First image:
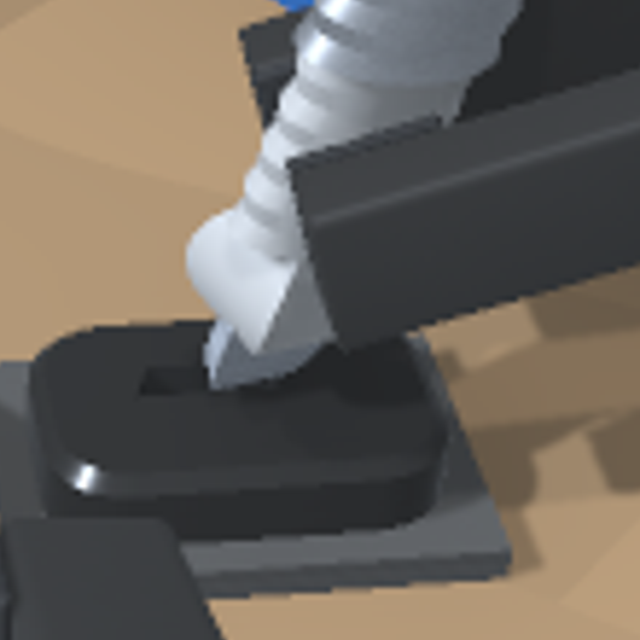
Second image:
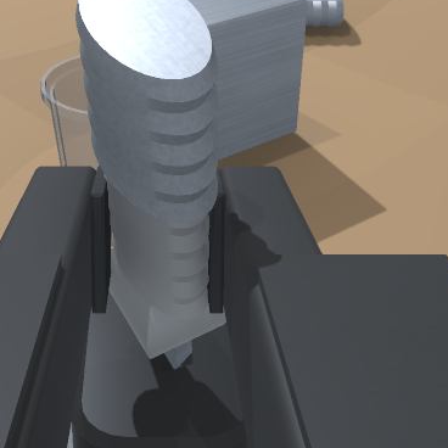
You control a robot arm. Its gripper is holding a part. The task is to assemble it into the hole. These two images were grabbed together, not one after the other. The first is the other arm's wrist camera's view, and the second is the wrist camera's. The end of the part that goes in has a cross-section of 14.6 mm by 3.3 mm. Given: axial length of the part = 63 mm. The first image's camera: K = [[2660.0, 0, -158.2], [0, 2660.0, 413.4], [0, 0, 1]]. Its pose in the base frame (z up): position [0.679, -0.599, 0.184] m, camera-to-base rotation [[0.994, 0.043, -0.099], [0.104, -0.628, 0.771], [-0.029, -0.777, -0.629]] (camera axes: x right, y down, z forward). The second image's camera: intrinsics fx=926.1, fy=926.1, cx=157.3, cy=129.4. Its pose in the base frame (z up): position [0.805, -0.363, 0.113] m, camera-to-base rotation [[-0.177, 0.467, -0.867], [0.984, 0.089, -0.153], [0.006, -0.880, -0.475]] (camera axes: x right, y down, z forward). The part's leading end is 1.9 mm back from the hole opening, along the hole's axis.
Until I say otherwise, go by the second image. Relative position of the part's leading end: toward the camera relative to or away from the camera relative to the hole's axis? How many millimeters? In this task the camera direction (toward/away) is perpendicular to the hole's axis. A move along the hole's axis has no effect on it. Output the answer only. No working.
toward, 3 mm

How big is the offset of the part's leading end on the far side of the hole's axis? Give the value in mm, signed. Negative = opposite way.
-3

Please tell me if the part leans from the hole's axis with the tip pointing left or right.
right

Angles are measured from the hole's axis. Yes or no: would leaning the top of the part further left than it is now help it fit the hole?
no

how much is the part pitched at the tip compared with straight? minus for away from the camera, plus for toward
-16°

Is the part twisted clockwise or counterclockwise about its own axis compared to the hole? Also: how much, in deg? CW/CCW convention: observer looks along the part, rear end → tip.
counterclockwise, 27 deg

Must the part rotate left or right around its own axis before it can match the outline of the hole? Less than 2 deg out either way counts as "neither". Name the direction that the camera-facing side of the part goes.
left
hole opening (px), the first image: (212, 377)
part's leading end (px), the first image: (247, 373)
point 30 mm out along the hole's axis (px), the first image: (230, 134)
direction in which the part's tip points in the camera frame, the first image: [-0.24, 0.73, 0.63]
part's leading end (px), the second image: (165, 340)
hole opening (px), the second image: (177, 335)
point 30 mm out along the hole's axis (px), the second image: (180, 176)
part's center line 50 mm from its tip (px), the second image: (148, 106)
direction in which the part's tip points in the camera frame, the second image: [0.04, 0.72, 0.69]
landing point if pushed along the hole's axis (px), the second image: (165, 349)
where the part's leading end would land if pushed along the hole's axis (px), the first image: (246, 387)

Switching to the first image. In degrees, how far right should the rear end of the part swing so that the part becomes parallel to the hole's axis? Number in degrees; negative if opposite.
-16

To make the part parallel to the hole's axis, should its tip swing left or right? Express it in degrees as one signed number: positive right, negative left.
16
